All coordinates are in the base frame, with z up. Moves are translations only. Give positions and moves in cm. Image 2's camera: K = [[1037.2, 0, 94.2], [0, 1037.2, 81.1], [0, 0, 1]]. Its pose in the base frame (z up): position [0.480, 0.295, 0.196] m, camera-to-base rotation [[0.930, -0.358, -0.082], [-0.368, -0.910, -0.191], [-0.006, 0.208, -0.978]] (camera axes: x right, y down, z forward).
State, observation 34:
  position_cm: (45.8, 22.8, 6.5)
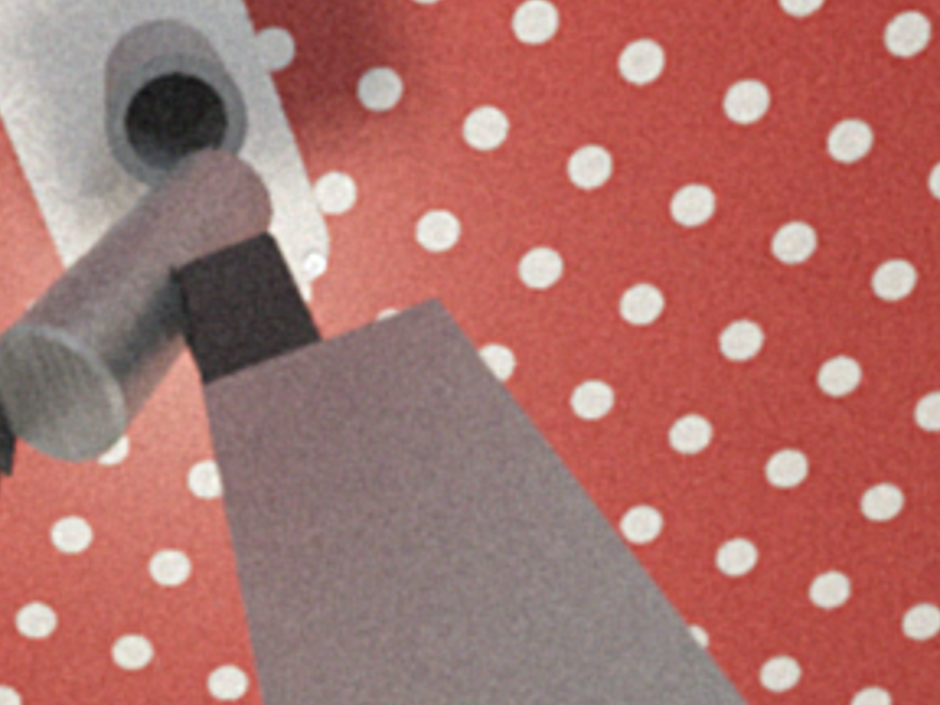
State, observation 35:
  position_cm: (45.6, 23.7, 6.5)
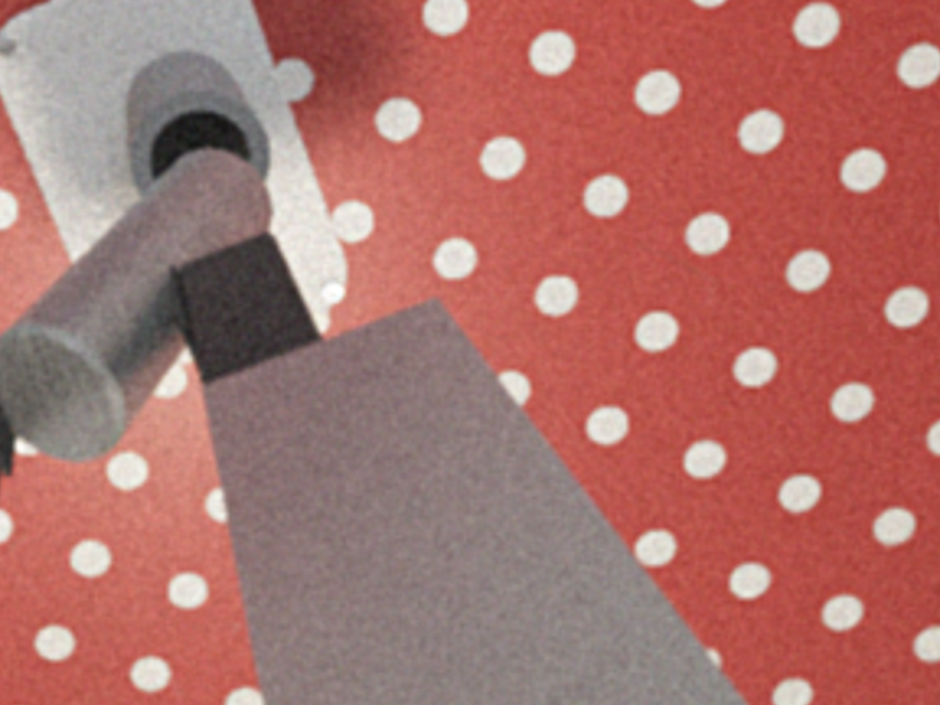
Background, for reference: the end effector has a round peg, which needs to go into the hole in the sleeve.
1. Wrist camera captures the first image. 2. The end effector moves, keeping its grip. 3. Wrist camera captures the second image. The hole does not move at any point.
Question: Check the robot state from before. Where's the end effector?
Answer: (45.6, 23.7, 6.5)
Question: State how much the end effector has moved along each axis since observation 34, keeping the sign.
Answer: (-0.2, 0.9, 0.0)
